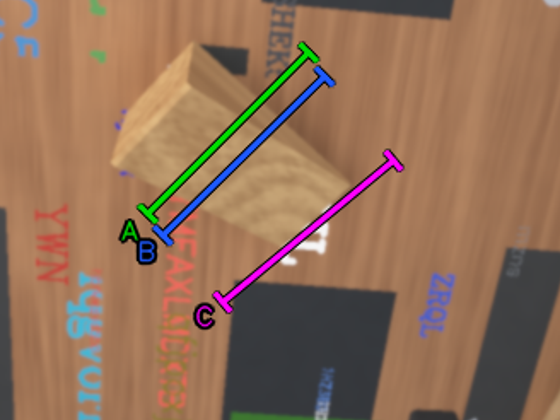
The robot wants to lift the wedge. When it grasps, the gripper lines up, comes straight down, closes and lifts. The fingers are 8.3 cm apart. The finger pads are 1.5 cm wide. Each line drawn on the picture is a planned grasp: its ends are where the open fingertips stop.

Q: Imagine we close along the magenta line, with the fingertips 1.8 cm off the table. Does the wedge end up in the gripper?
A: No
